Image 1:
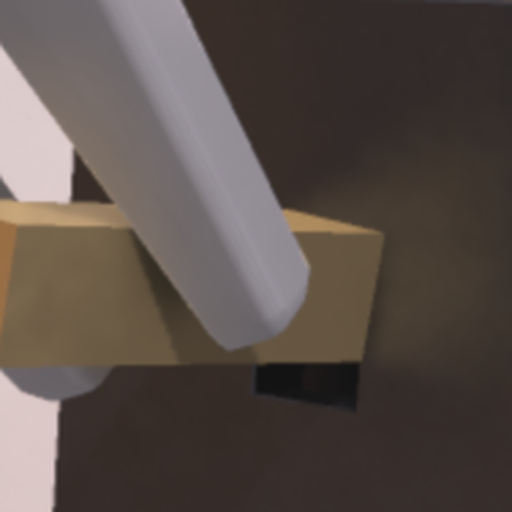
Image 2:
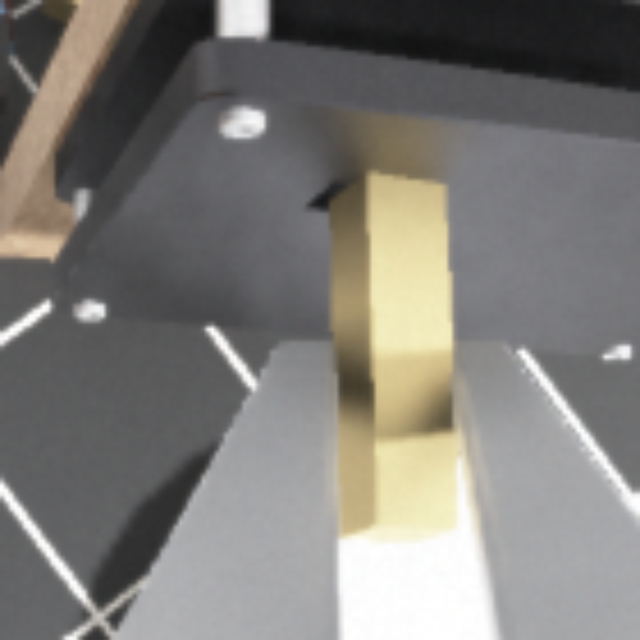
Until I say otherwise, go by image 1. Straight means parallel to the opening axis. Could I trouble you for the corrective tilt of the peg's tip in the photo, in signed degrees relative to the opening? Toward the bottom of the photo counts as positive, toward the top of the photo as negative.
-2°

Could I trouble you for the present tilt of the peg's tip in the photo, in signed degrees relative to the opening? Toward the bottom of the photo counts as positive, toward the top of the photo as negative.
+2°

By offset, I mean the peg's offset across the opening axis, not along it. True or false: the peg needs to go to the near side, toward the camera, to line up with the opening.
False

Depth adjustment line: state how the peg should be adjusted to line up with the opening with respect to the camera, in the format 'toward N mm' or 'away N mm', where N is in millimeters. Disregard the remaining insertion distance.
away 2 mm

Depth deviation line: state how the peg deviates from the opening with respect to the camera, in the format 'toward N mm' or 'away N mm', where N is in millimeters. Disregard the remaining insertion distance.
toward 2 mm

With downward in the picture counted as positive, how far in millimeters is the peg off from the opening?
-4 mm

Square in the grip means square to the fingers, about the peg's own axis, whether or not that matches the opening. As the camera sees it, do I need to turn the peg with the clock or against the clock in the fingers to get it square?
against

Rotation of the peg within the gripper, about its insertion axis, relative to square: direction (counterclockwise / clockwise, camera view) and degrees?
clockwise, 25°

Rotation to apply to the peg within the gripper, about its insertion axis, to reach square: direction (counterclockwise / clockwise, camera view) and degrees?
counterclockwise, 25°

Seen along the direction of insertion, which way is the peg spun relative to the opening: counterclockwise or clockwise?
It's spun clockwise.

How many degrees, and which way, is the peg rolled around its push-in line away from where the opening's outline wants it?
6° clockwise.

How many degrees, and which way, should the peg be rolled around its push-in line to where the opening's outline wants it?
6° counterclockwise.
